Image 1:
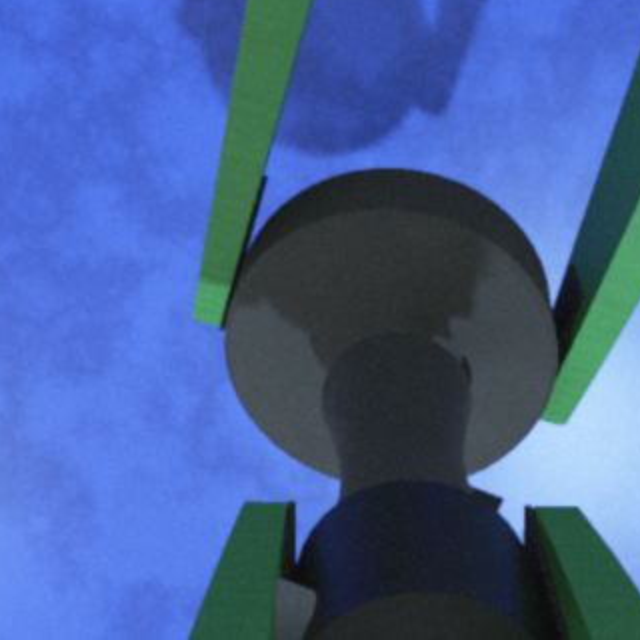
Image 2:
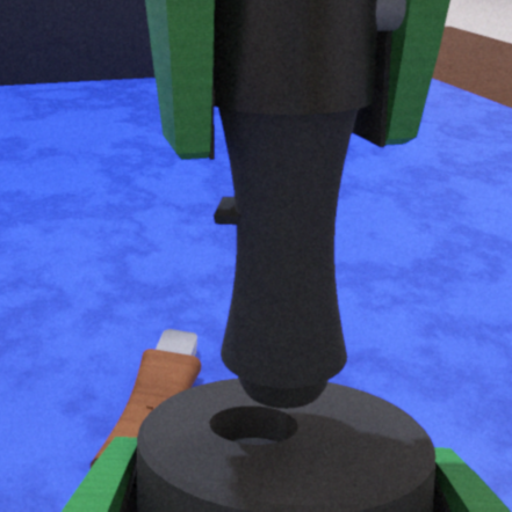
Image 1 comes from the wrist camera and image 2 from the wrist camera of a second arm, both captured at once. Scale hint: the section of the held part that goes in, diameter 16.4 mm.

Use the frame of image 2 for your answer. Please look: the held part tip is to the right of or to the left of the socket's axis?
right

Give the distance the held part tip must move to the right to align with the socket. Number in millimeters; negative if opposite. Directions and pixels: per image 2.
-5

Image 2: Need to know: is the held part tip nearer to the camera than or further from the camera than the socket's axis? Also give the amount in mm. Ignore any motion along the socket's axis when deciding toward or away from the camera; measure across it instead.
4 mm nearer

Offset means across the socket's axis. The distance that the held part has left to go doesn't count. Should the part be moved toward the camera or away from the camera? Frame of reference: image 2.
away from the camera

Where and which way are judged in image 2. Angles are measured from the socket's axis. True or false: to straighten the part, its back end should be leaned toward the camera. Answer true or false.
false

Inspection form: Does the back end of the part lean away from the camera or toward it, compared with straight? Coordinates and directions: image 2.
The back end leans 12° toward the camera.

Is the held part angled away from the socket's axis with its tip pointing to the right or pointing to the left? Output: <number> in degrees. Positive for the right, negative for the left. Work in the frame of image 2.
1
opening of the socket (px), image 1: (419, 376)
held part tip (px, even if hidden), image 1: (394, 383)
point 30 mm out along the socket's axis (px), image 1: (415, 503)
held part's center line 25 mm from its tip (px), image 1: (401, 464)
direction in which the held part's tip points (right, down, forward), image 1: [0.04, -0.21, 0.98]
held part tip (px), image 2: (282, 384)
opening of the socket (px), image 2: (253, 423)
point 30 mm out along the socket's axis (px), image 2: (257, 268)
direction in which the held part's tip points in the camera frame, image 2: [0.01, 0.95, 0.31]
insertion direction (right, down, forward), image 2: [-0.02, 0.99, 0.12]
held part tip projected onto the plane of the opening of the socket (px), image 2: (281, 434)
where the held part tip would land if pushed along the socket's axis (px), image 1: (396, 348)
